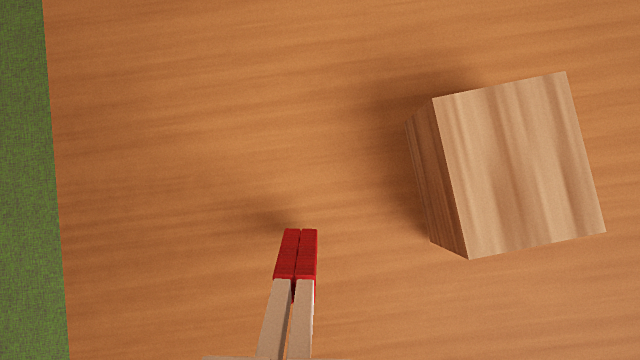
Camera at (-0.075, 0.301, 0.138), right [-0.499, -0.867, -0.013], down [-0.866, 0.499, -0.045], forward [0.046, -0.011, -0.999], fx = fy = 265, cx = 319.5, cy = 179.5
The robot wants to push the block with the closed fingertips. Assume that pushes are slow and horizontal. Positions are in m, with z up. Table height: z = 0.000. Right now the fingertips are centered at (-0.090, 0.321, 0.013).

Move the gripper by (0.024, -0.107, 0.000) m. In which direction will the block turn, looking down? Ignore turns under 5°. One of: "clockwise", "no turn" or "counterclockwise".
clockwise

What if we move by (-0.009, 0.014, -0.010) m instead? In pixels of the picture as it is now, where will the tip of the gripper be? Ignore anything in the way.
(287, 266)

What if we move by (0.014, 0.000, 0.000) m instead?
(286, 214)

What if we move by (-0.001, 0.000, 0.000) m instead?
(302, 242)

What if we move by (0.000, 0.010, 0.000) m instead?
(282, 251)

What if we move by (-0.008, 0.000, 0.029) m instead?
(305, 274)
